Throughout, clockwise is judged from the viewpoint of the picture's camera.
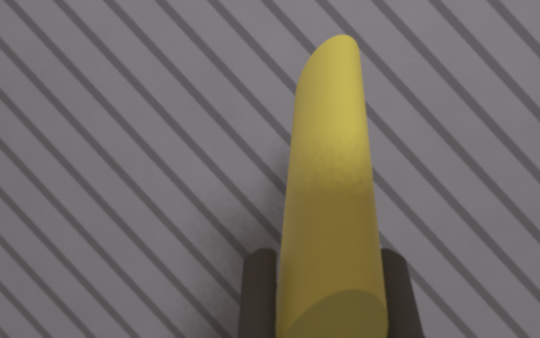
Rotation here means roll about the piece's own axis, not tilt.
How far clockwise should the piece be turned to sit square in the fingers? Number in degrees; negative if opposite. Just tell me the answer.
-21
